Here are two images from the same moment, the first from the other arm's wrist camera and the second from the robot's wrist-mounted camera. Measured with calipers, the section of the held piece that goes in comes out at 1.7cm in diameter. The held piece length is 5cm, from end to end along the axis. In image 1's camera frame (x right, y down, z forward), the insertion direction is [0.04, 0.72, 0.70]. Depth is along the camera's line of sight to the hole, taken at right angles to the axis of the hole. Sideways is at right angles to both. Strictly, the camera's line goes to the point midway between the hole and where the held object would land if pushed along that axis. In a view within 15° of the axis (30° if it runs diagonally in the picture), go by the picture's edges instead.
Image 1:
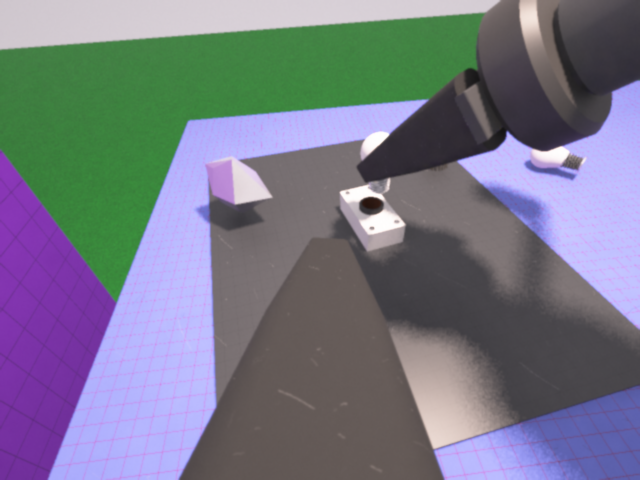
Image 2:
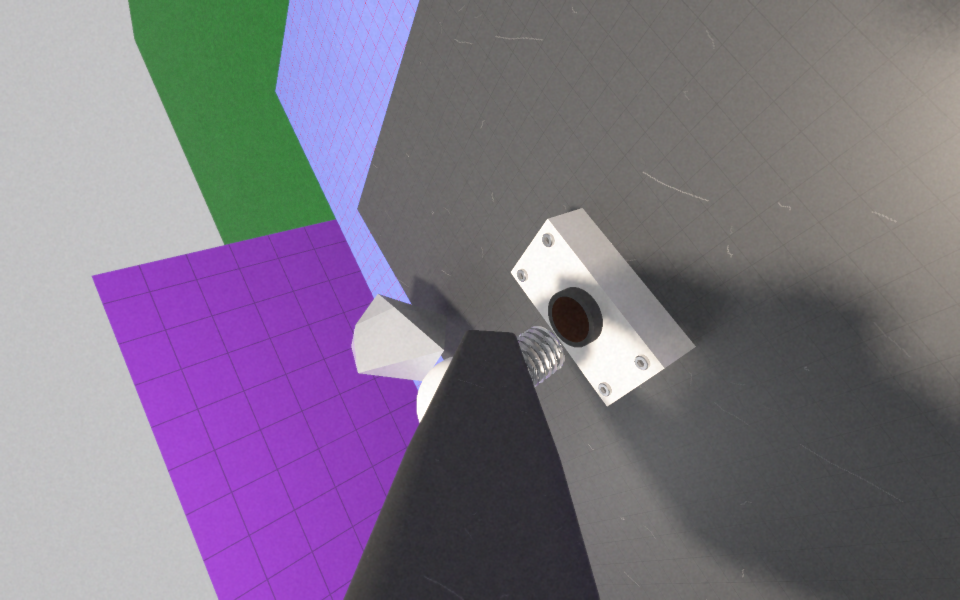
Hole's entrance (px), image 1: [371, 203]
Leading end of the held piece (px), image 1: [379, 188]
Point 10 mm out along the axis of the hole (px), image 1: [372, 193]
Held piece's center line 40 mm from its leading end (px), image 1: [379, 147]
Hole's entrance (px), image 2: [569, 319]
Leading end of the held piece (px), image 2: [546, 346]
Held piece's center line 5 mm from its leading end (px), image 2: [536, 354]
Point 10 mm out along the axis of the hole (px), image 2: [550, 328]
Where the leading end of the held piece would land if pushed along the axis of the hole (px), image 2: [583, 327]
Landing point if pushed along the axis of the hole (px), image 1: [377, 206]

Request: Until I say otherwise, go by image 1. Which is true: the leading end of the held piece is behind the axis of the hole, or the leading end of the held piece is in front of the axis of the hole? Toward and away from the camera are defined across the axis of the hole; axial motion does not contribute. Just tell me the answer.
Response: In front

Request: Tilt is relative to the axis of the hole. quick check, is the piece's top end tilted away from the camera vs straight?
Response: no

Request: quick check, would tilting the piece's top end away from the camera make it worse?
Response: no

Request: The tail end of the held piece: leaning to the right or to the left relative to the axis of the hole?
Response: Left

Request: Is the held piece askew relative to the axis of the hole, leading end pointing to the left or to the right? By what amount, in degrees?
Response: Right, 3.1 degrees
